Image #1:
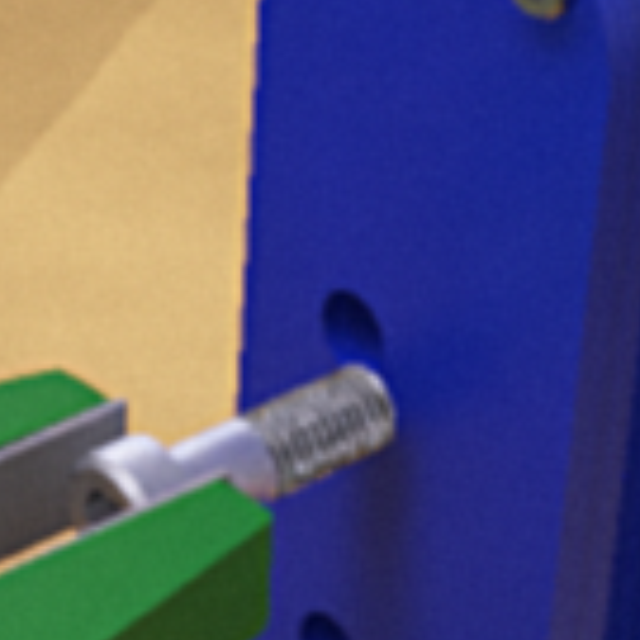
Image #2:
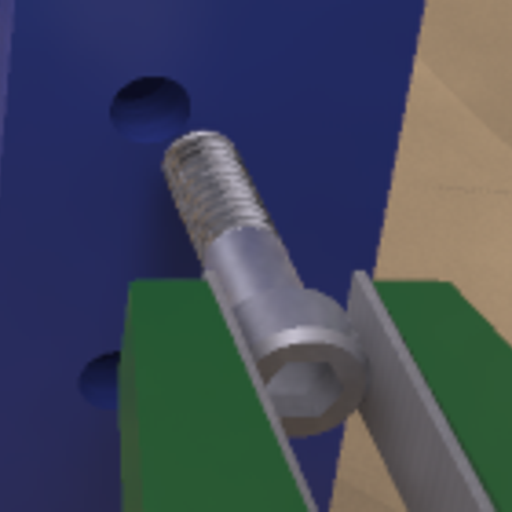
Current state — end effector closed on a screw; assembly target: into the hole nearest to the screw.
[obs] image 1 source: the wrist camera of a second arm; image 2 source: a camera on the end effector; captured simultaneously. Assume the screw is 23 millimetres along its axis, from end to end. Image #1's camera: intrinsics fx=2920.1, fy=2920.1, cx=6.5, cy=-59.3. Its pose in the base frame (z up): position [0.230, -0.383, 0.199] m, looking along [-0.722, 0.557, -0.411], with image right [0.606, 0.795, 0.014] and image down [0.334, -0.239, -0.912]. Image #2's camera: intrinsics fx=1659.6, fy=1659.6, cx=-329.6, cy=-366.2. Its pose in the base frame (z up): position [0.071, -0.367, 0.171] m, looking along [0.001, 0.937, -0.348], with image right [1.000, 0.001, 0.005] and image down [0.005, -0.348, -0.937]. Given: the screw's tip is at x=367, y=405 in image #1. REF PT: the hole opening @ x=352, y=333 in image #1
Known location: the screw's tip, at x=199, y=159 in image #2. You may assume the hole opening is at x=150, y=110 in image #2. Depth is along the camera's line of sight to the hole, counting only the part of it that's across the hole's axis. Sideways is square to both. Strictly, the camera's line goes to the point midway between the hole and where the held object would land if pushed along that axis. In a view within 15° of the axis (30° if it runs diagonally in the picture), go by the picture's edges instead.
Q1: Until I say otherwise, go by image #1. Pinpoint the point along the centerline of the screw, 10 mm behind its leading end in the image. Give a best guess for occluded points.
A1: x=257, y=457
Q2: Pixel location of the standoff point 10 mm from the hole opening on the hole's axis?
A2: x=243, y=380
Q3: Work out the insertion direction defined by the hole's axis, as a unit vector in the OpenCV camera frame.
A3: [0.80, -0.24, 0.56]
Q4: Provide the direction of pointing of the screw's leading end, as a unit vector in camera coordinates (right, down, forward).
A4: [0.79, -0.25, 0.55]
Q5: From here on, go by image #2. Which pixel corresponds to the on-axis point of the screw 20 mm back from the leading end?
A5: x=288, y=356
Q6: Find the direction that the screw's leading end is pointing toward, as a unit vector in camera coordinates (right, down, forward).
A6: [0.00, -0.36, 0.93]
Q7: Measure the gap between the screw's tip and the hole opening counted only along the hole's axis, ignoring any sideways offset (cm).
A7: 0.18 cm
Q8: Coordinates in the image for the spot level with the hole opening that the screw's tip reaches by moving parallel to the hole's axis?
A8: x=192, y=145
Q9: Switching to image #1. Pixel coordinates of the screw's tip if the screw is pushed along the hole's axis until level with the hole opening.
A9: x=386, y=397
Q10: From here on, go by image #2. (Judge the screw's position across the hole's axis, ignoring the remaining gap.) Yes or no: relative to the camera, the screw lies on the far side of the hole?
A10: Yes
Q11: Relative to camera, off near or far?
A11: Far
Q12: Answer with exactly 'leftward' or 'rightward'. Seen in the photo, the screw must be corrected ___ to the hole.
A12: leftward
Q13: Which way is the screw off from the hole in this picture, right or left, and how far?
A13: Right, 1.9 mm
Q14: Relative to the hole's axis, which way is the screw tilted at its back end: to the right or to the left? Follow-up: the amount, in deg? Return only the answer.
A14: 0°
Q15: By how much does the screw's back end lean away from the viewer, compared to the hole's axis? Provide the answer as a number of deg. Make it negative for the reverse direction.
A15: 1
